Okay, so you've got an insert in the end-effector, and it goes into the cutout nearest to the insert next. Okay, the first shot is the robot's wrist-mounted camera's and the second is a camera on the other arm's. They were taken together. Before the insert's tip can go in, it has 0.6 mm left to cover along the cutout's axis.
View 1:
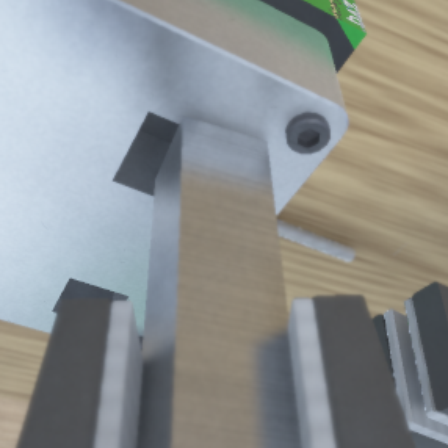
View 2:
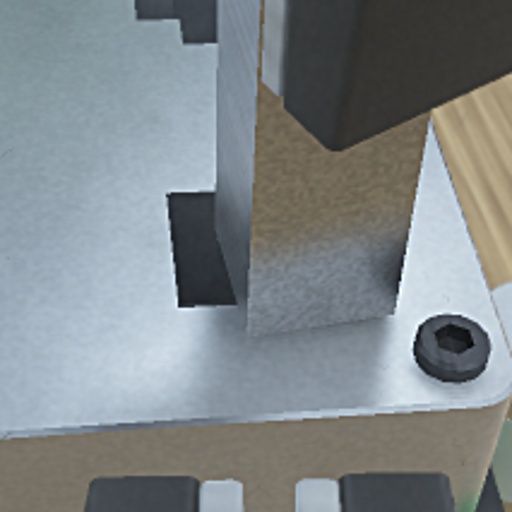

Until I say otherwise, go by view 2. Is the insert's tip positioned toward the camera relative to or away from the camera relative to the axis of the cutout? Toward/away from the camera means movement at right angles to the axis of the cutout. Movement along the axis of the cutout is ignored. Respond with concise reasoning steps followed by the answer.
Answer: View 2: leading end at [302, 270], cutout at [253, 244]
View 1: leading end at [209, 160], cutout at [174, 165]
Let g be the gap along the axis, d the offset away from view 2's camera, and s the offset to the right in view 2
s ≈ 4.6 mm
In view 2 it looks -2.0 mm out along the axis: 0.72 g + 0.69 d - 0.02 s = -2.0
In view 1 it looks -1.2 mm out along the axis: 0.64 g - 0.41 d - 0.65 s = -1.2
Solving: g = 0.6 mm, d = -3.4 mm
Final answer: Toward
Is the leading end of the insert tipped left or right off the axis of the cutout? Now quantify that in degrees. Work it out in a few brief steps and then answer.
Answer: Leading end at [302, 270]
10 mm back along its center line: [309, 188]
If it were straight, that would be at [312, 185]
The difference has a component of 2.0 px left
At about 12.14 px/mm, that's 2.0 / 12.14 = 0.2 mm
Its back end leans asin(0.2 / 10) = 1° that way, so its leading end points right
Final answer: 1 degree right
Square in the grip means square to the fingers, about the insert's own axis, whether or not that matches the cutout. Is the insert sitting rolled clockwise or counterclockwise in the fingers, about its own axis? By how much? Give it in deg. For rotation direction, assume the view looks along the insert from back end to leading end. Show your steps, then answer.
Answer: Across its leading end, its midline runs from [230, 281] to [373, 259]
Square in the fingers, that would run from [241, 300] to [360, 241]
So it's rolled about 22° clockwise
Final answer: 22 degrees clockwise
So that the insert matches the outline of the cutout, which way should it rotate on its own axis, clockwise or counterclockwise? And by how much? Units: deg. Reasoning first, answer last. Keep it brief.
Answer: Across its leading end, its midline runs from [230, 281] to [373, 259]
Matched to the cutout, that would run from [229, 275] to [375, 265]
So it's rolled about 6° counterclockwise
Final answer: 6 degrees clockwise
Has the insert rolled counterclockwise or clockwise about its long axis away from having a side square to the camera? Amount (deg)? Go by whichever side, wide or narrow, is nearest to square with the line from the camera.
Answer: 18 degrees counterclockwise
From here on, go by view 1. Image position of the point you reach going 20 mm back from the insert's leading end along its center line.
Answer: [211, 264]
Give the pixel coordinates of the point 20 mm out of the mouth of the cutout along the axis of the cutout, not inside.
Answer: [165, 264]
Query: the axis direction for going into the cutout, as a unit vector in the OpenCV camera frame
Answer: [0.01, -0.70, 0.71]
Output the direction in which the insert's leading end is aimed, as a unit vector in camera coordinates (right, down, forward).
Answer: [-0.01, -0.73, 0.68]
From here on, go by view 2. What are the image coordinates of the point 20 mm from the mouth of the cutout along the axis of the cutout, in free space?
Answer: [266, 61]
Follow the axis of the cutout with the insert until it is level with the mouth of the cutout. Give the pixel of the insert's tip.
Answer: [302, 274]
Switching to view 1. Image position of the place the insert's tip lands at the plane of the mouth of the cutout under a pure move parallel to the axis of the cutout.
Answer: [209, 158]
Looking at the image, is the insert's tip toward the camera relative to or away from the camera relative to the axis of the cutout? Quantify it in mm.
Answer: 1.8 mm toward
